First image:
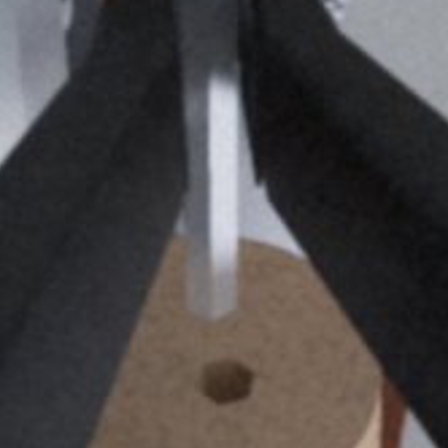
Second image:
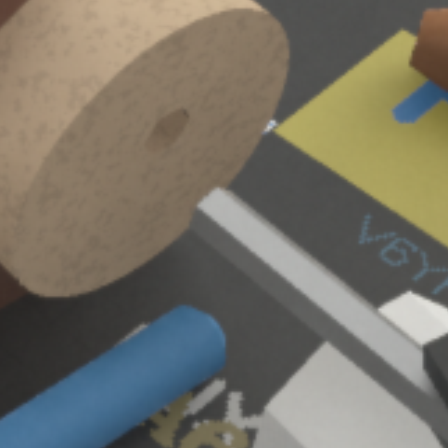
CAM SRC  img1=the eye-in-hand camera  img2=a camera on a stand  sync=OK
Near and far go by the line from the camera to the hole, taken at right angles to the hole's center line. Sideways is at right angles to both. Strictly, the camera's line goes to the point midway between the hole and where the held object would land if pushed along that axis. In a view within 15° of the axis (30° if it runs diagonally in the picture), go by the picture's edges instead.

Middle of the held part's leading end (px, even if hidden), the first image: [210, 301]
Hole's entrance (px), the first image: [225, 381]
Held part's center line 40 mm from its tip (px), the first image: [208, 52]
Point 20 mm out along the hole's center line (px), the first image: [220, 267]
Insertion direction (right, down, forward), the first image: [0.05, 0.84, 0.55]
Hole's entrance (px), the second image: [167, 131]
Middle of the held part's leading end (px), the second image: [207, 207]
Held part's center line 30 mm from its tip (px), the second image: [397, 363]
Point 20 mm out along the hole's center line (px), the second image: [284, 232]
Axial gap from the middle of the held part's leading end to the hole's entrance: 11 mm
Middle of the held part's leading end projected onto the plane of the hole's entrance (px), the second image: [146, 154]
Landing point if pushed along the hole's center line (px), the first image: [213, 359]
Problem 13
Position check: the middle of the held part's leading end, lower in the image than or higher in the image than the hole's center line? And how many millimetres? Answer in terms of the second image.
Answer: Lower, 4 mm
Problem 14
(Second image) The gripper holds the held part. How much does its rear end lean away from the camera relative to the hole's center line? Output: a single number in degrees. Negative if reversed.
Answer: -1
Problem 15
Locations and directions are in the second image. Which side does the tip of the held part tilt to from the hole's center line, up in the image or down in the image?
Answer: Down
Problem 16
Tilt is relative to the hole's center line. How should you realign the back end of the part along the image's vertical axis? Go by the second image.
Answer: Tilt it down
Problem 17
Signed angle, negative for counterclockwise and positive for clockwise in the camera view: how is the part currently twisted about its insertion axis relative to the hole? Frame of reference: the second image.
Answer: -18°
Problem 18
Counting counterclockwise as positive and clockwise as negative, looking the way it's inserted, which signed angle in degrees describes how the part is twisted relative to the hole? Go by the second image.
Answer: 18°
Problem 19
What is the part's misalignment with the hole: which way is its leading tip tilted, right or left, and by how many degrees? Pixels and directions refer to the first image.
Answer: Left, 2 degrees
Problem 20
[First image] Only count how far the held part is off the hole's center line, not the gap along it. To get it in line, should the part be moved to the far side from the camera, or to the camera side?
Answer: To the camera side, 3 mm.
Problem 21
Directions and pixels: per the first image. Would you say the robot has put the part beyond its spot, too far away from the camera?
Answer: Yes
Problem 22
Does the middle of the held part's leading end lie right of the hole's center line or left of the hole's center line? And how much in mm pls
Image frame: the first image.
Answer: Left, 1 mm
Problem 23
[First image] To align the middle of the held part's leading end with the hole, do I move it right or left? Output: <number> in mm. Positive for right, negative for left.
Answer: 1
